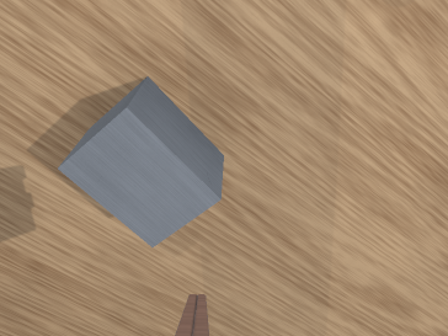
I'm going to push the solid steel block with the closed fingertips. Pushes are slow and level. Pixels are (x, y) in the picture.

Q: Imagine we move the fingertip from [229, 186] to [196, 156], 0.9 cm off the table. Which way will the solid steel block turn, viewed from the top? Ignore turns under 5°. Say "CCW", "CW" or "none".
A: CCW
